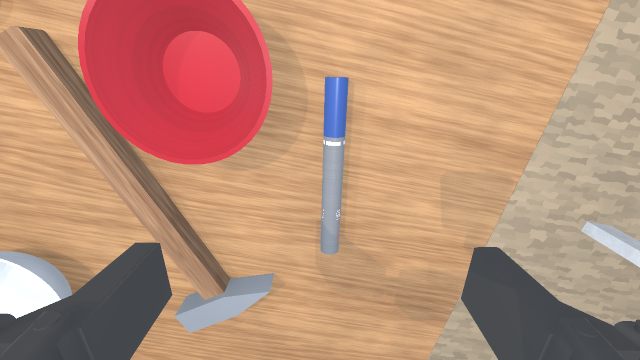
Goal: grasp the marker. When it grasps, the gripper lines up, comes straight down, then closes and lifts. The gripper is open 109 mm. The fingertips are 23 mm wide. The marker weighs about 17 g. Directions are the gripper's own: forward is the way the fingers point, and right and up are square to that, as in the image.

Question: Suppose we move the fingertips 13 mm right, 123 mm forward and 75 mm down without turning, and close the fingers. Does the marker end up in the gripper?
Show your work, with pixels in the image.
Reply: Open fingertips: [271, 244] and [394, 245]
Their height above the table: 4 mm
Way in: clear.
The fingers overlap it by 12 mm from their tips.
Width at the pads: 15 mm
Once gripped, the pads press on it head-on.
Weight: about 17 g
Center of mass: [332, 173], 66 mm horizontally from the middle of where it's gripped
The pads can hold that.
Answer: Yes

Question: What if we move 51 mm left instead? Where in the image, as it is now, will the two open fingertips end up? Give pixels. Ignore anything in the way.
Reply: [24, 267] and [326, 271]

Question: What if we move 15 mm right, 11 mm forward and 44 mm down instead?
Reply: [230, 330] and [467, 333]
